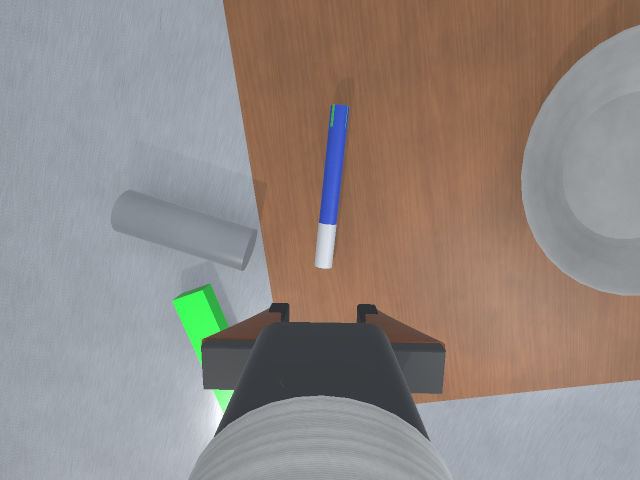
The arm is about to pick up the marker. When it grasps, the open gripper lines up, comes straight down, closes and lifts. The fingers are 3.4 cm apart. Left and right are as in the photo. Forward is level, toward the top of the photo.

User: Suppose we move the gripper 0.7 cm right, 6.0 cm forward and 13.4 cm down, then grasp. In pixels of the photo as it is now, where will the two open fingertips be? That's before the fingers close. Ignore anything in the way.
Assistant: [312, 190] and [350, 190]

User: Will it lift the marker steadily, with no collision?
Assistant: Yes.

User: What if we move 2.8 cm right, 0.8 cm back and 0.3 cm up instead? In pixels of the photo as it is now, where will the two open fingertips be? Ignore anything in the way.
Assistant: [344, 332] and [412, 333]

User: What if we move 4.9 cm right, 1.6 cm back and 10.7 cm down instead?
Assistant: [361, 280] and [401, 281]

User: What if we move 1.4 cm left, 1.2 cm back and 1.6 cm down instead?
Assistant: [267, 322] and [327, 323]

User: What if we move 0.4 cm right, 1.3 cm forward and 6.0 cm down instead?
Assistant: [304, 259] and [353, 260]
